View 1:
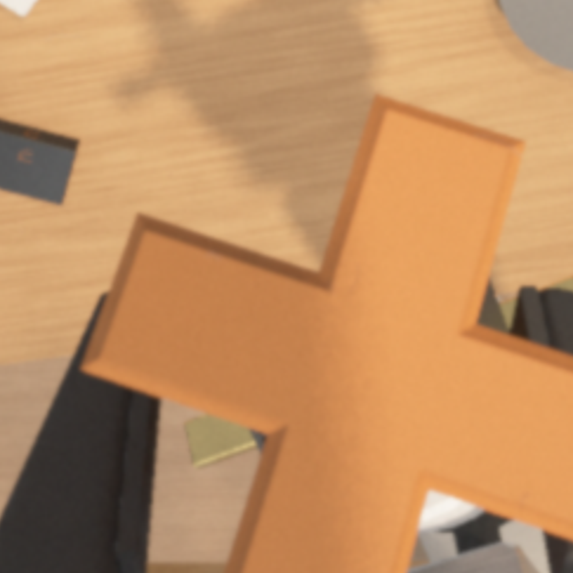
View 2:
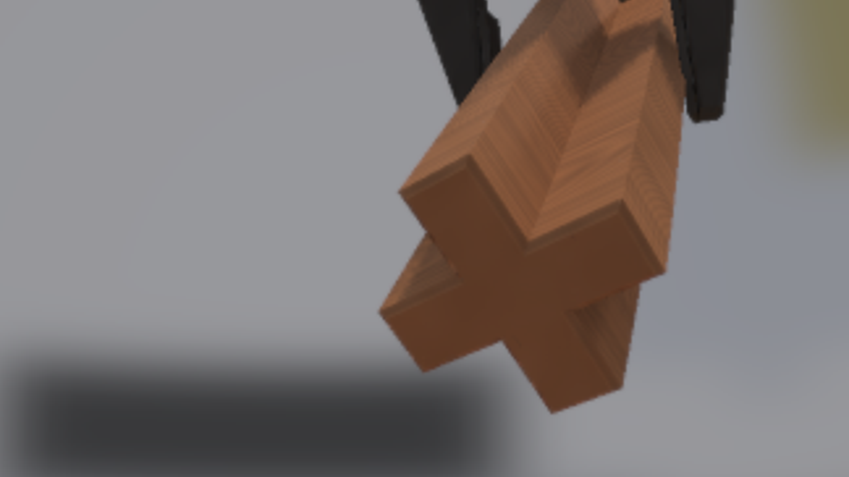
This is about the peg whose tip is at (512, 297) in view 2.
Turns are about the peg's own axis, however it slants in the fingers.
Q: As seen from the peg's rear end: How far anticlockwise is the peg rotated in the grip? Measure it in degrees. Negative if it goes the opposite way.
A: -18
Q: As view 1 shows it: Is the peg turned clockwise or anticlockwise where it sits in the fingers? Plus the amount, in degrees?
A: 18° clockwise
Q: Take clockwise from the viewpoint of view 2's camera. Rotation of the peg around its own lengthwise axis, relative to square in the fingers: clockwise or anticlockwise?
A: Anticlockwise
